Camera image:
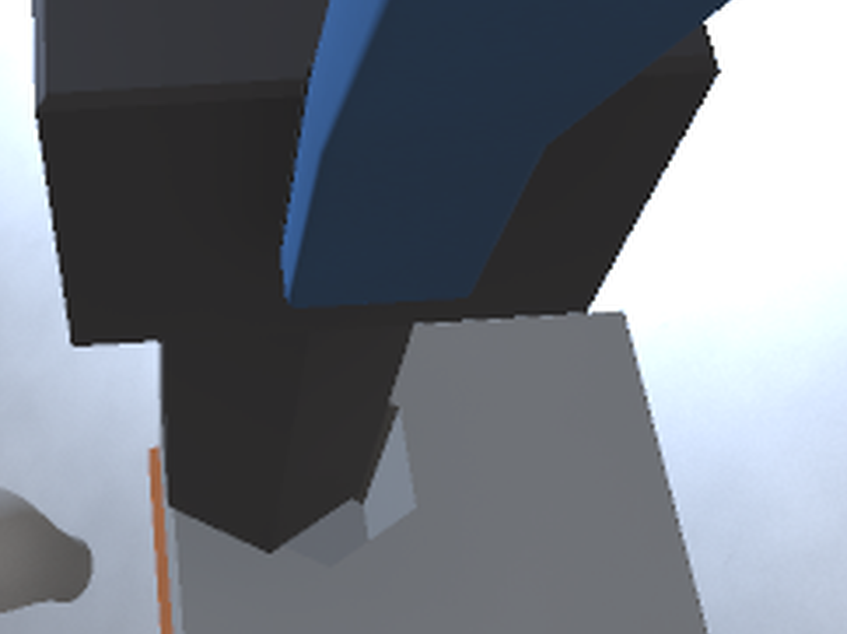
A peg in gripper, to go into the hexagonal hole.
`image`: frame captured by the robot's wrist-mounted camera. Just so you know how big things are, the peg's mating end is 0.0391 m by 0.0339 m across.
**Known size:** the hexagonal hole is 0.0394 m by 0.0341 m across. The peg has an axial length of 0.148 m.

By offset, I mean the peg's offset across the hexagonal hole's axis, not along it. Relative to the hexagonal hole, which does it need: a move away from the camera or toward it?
away
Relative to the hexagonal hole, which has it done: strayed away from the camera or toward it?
toward
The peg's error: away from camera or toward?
Toward the camera.
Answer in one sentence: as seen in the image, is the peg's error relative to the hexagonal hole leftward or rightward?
Its error is leftward.
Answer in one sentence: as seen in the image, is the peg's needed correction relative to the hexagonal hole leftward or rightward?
Its needed correction is rightward.
